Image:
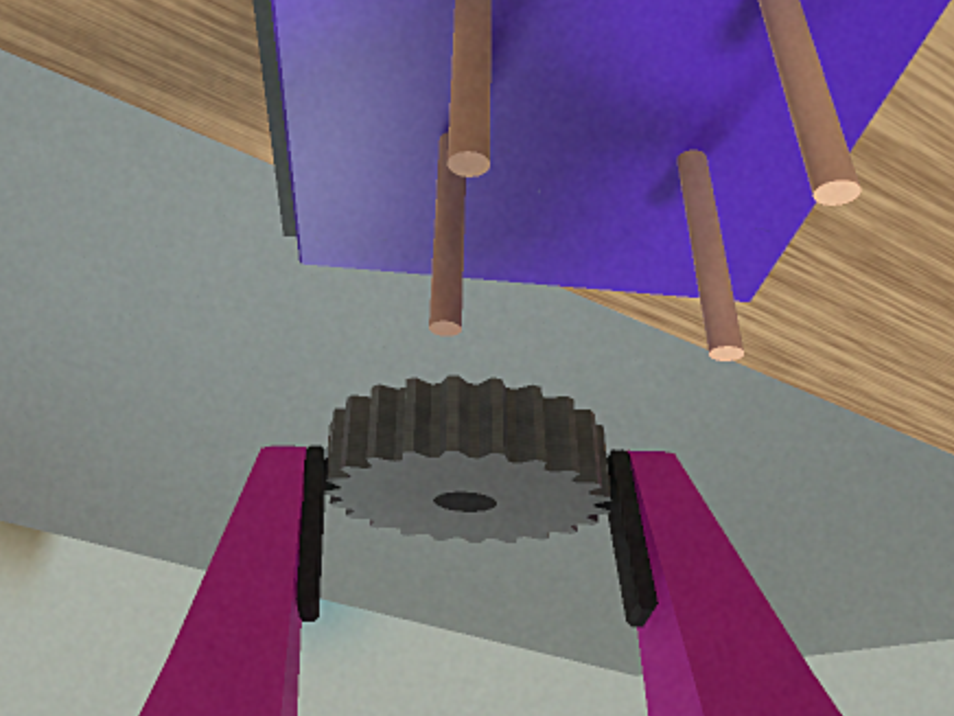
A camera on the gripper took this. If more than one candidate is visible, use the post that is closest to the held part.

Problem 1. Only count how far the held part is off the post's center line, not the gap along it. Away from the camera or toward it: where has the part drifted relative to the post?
Away from it
